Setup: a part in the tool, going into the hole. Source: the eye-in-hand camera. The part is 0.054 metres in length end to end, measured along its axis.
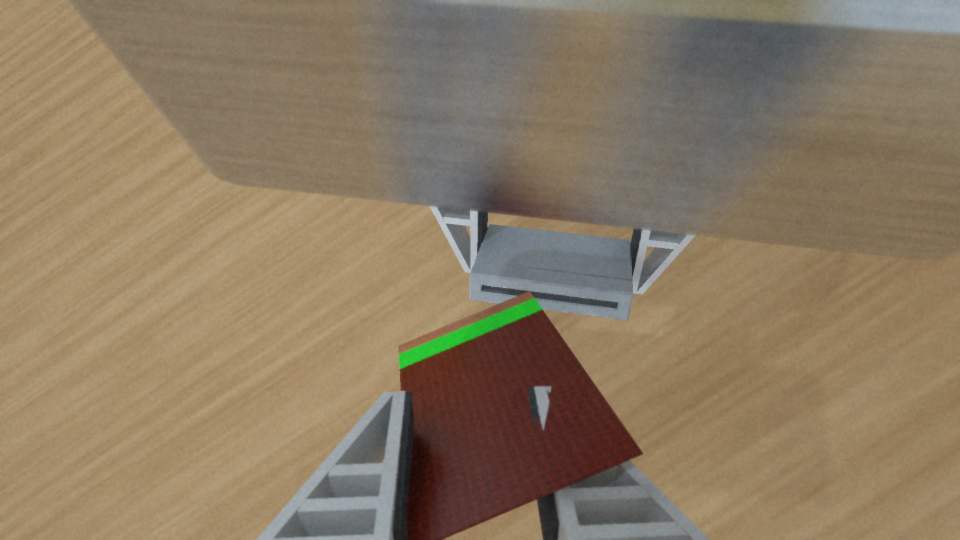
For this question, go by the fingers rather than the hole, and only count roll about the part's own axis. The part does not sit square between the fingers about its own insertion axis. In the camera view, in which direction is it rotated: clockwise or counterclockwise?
Counterclockwise

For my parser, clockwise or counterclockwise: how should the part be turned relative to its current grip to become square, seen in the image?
clockwise

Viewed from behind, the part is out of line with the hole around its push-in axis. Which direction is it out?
Counterclockwise

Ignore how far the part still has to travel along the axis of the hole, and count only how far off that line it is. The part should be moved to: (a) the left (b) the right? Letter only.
b

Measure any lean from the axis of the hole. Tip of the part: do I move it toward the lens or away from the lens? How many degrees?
Toward the lens, 18°

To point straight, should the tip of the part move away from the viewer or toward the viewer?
toward

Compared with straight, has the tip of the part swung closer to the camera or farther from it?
farther

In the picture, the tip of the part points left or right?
left
